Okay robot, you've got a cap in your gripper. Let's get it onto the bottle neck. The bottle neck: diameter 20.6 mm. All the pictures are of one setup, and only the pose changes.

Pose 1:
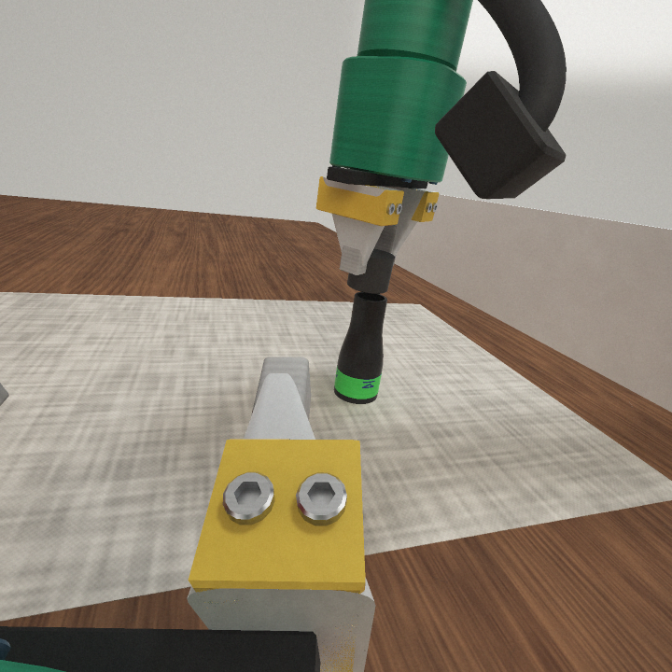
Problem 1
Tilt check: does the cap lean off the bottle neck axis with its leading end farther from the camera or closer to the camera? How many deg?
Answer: 3 degrees farther
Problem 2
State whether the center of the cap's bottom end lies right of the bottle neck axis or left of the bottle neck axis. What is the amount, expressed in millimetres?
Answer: 3.3 mm left
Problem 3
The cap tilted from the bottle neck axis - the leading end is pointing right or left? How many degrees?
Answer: 2 degrees left
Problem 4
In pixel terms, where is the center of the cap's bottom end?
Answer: [367, 286]
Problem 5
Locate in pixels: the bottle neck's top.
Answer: [371, 296]
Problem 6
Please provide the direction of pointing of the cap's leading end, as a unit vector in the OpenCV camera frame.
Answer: [-0.15, 0.89, 0.43]

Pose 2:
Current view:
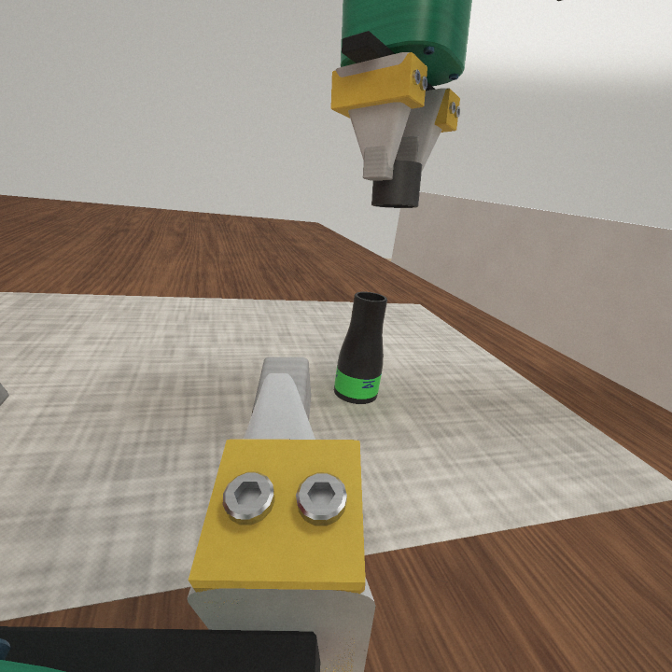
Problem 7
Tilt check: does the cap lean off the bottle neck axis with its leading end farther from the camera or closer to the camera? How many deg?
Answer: 7 degrees closer
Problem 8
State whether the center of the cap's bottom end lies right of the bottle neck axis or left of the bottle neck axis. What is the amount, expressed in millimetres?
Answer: 5.0 mm right
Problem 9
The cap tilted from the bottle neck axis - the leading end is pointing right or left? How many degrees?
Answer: 5 degrees right
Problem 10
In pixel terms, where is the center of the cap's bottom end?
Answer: [394, 206]
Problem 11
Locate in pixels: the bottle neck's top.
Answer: [371, 296]
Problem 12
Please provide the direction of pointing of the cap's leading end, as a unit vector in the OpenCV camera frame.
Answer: [-0.04, 0.96, 0.26]

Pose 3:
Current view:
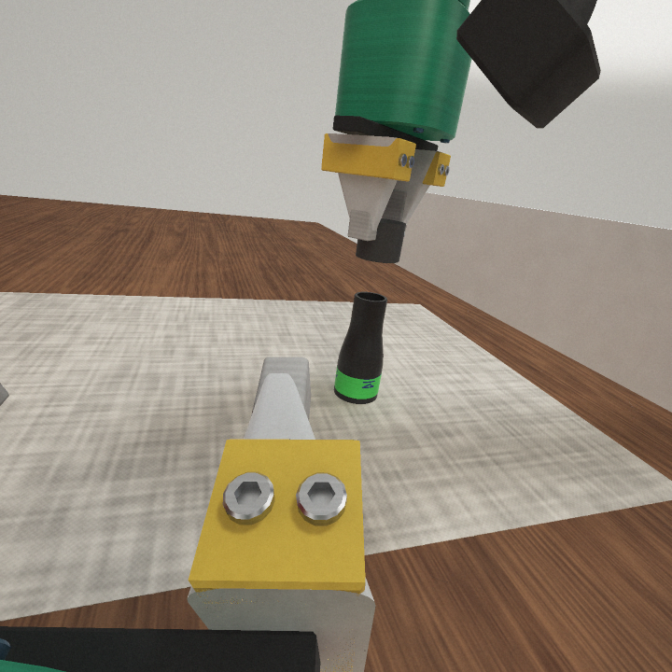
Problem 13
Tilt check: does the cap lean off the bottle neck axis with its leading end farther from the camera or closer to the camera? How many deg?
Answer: 0 degrees
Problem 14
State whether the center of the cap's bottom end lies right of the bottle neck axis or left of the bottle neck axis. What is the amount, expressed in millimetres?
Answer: 0.0 mm
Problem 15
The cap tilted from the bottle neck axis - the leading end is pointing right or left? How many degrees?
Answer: 0 degrees
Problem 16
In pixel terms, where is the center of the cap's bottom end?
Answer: [377, 258]
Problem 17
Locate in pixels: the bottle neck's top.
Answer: [371, 296]
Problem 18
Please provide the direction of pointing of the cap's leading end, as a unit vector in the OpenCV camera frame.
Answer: [-0.12, 0.91, 0.39]

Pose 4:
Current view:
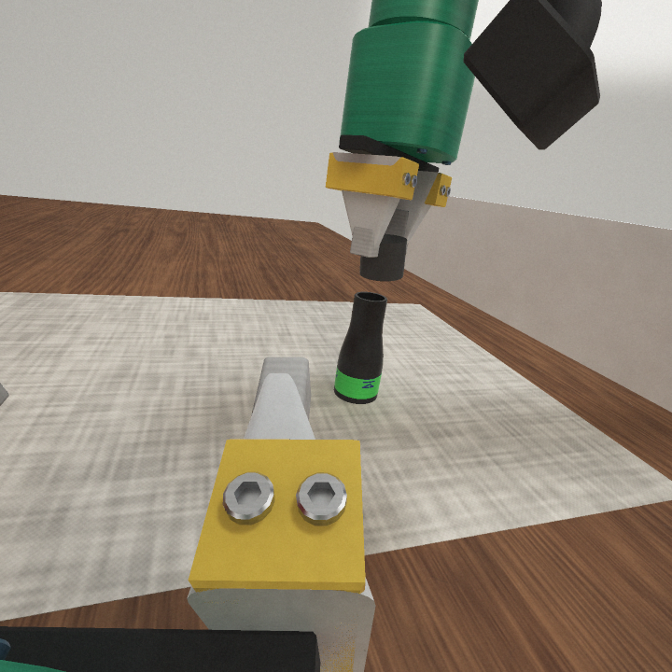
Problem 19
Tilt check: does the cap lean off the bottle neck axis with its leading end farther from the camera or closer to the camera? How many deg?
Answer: 4 degrees farther
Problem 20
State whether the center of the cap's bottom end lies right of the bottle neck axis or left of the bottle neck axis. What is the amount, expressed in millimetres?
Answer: 4.0 mm right
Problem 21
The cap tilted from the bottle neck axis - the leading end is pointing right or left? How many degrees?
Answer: 5 degrees right
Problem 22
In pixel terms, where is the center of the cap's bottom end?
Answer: [381, 274]
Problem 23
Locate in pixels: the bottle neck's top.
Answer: [371, 296]
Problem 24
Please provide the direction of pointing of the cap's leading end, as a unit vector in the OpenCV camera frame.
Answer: [-0.03, 0.89, 0.45]

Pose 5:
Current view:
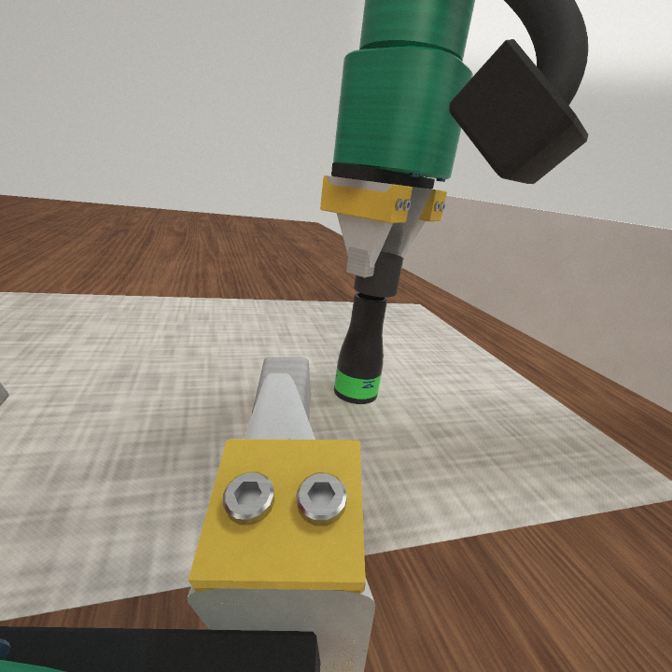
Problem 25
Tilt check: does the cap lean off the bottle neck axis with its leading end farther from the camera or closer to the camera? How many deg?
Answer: 0 degrees
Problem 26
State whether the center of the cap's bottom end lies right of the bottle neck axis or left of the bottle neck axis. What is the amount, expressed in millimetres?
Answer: 1.9 mm right
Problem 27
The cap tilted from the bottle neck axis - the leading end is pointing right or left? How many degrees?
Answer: 0 degrees
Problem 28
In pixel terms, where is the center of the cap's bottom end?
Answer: [375, 290]
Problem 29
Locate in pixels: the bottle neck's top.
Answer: [371, 296]
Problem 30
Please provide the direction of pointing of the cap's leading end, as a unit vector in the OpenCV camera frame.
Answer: [-0.12, 0.91, 0.39]

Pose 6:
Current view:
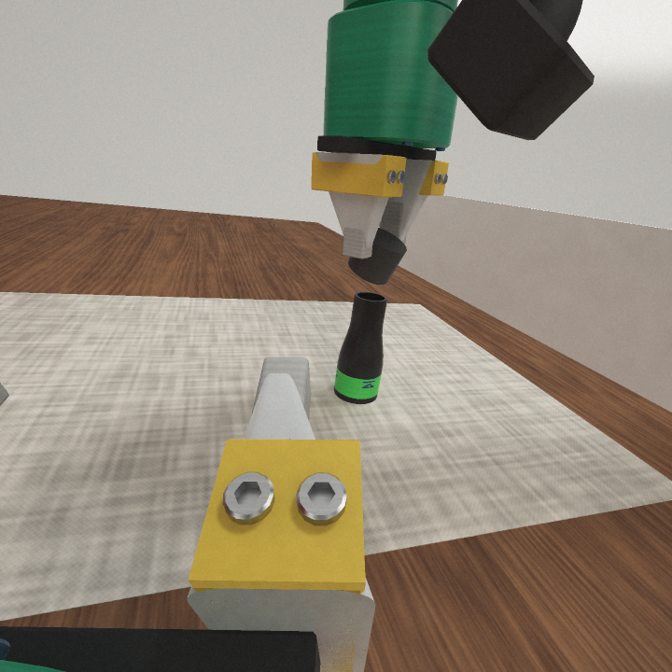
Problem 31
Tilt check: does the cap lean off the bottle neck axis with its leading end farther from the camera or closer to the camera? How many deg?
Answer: 13 degrees farther
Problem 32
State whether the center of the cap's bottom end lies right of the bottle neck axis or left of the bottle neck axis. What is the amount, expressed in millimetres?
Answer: 4.2 mm left
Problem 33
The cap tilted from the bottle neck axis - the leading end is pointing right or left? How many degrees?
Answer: 19 degrees left
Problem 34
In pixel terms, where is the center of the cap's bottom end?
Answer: [368, 271]
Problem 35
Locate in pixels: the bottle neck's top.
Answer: [371, 296]
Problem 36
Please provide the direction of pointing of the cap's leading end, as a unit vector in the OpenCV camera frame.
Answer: [-0.41, 0.71, 0.58]

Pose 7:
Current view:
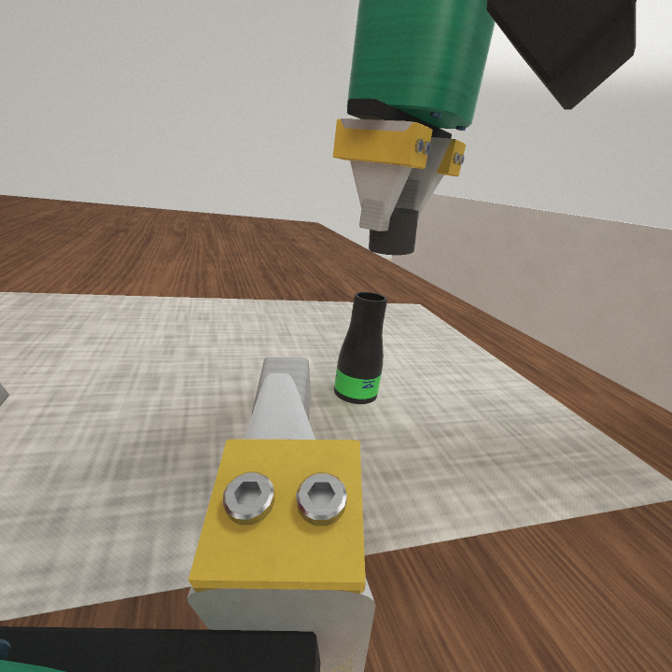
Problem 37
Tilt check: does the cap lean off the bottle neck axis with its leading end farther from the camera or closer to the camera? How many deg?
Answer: 4 degrees farther
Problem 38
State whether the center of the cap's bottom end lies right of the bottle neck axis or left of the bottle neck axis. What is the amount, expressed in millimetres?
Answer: 7.2 mm right
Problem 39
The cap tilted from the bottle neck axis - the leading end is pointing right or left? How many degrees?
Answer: 5 degrees right
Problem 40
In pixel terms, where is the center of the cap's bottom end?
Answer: [391, 249]
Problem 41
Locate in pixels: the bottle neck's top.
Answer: [371, 296]
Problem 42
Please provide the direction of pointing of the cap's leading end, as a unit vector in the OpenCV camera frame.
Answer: [-0.02, 0.90, 0.44]

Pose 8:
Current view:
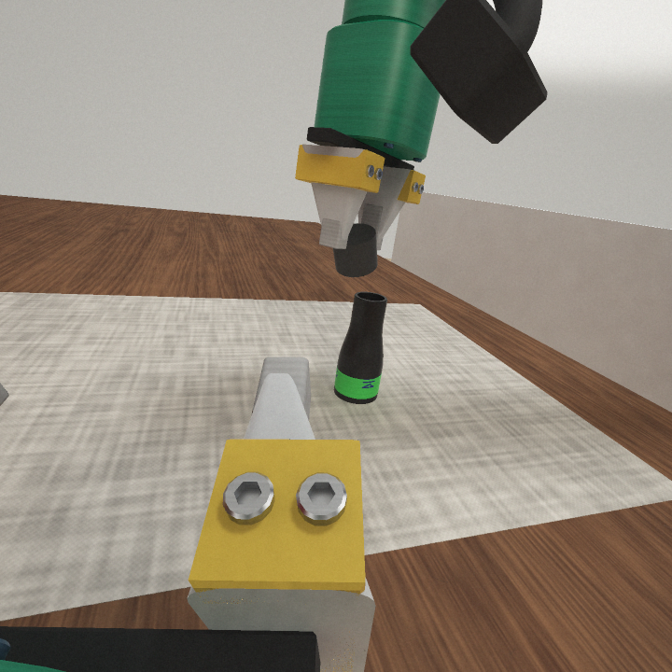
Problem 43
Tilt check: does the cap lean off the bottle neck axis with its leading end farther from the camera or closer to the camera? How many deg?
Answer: 22 degrees farther
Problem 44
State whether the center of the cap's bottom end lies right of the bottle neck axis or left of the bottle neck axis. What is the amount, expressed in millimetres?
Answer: 11.7 mm left
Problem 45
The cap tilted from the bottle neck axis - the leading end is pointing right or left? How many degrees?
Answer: 11 degrees right
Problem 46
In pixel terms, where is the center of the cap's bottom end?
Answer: [356, 265]
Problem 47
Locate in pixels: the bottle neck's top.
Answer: [371, 296]
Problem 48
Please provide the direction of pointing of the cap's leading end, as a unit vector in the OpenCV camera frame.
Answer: [0.12, 0.72, 0.68]
